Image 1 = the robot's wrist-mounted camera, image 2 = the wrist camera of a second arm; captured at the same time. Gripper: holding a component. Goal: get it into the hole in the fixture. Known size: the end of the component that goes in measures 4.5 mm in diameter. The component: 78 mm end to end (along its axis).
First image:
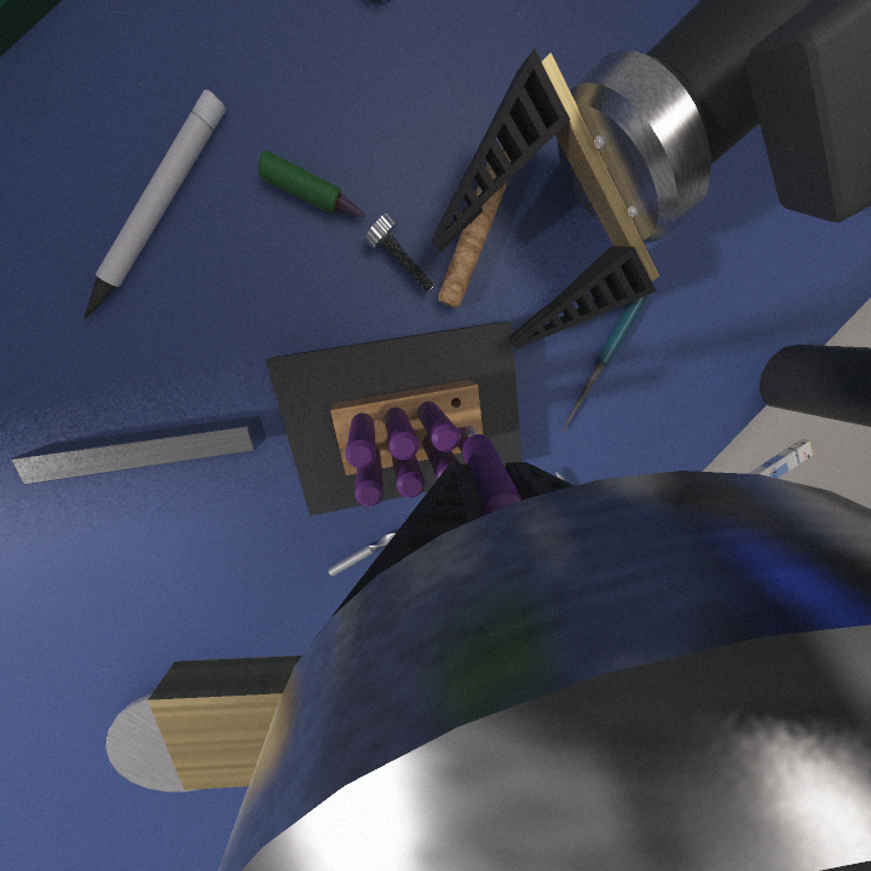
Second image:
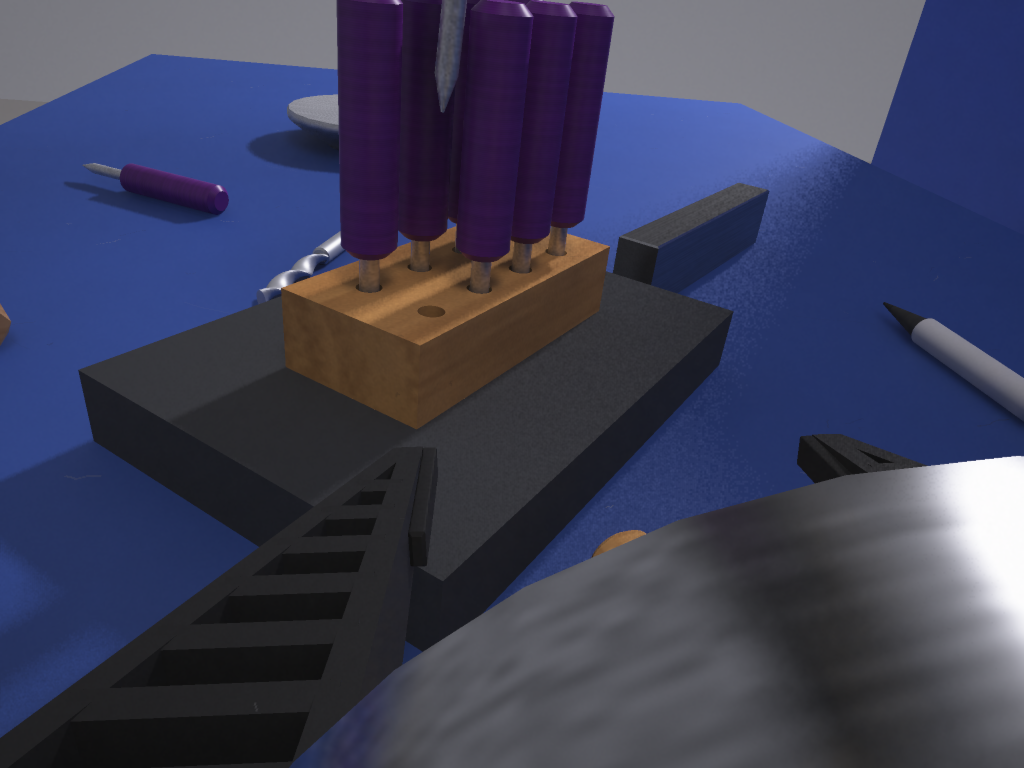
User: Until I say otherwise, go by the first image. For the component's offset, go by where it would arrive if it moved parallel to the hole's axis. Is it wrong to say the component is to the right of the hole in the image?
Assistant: Yes

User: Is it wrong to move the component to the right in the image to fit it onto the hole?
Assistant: No

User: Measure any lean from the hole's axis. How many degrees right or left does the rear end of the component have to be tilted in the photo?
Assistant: 8° right.

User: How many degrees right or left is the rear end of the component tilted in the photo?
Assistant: 8° left.

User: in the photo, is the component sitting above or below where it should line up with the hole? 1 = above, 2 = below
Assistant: 2

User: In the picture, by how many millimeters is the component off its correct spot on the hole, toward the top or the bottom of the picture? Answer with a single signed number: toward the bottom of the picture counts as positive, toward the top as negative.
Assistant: +2.9 mm

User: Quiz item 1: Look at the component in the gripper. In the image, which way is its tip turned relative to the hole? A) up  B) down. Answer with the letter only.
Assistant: A

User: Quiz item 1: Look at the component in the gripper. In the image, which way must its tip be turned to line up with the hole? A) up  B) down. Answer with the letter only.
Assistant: B

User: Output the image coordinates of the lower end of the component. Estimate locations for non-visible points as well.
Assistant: (468, 426)

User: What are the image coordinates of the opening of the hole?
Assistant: (456, 402)

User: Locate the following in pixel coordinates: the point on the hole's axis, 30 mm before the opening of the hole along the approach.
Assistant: (469, 415)

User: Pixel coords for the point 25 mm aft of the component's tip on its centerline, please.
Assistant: (476, 445)

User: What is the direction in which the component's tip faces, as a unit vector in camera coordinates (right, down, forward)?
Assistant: [-0.04, -0.34, 0.94]

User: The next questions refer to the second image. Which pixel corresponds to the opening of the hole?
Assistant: (431, 311)

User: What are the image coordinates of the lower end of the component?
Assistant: (442, 112)

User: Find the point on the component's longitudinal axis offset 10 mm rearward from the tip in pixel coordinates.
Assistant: (448, 55)

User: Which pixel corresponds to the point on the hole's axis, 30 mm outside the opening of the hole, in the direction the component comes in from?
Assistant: (438, 170)

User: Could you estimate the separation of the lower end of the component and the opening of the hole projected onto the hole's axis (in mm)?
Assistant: 40.0

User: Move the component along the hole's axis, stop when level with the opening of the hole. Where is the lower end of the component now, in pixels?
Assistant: (432, 303)

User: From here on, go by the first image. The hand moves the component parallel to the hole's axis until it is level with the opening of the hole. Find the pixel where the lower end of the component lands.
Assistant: (450, 408)
